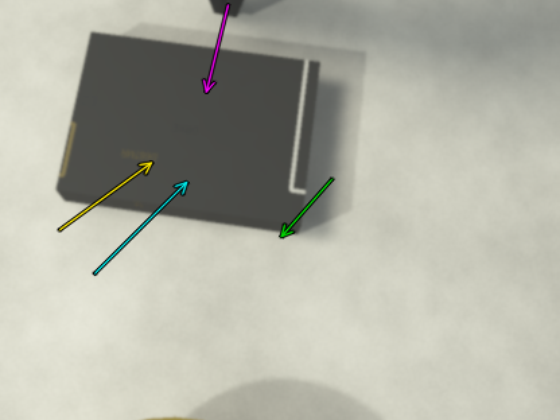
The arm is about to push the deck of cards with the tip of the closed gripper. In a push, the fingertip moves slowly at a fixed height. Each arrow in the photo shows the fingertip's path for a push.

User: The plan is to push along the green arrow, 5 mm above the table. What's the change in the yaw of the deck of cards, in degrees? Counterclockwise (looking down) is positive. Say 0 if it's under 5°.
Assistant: -17
